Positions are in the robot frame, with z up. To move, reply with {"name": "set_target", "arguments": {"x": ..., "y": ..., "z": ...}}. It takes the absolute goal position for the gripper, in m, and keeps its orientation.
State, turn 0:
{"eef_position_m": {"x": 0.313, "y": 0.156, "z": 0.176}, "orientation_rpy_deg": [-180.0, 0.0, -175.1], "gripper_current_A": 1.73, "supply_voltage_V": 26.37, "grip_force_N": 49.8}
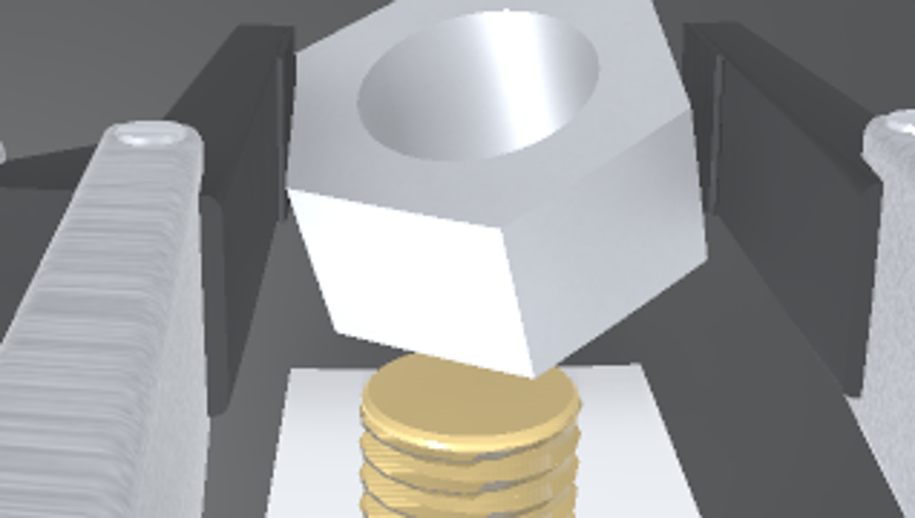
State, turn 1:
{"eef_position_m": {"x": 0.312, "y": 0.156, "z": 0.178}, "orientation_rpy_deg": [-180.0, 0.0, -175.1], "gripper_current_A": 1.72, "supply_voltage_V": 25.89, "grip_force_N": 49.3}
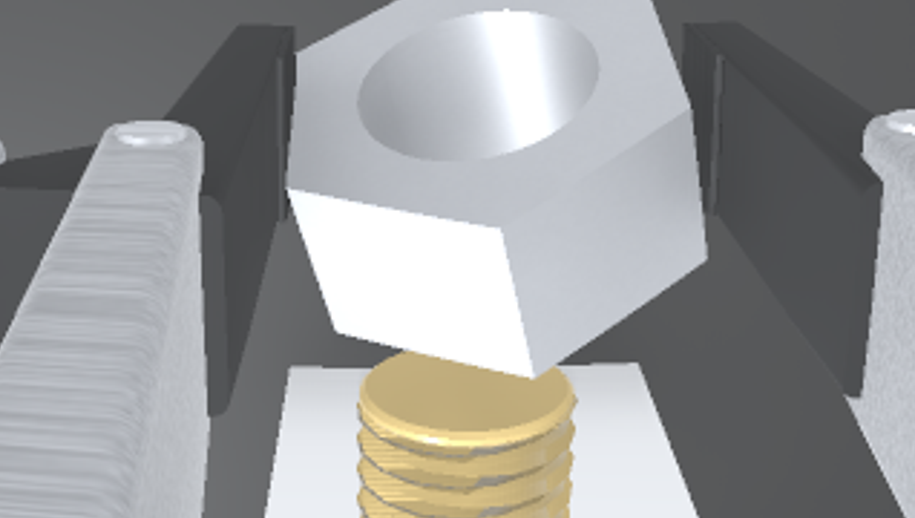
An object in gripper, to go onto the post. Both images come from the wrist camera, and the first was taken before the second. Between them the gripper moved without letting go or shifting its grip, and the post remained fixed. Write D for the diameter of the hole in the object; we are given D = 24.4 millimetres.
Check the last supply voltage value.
25.89 V
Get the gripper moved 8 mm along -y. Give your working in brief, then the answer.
Now at {"x": 0.312, "y": 0.156, "z": 0.178}
Move by {"x": 0.000, "y": -0.008, "z": 0.000}
x: 0.312 + 0.000 = 0.312
y: 0.156 - 0.008 = 0.148
z: 0.178 + 0.000 = 0.178
Answer: {"name": "set_target", "arguments": {"x": 0.312, "y": 0.148, "z": 0.178}}
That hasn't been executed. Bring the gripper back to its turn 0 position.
{"name": "set_target", "arguments": {"x": 0.313, "y": 0.156, "z": 0.176}}
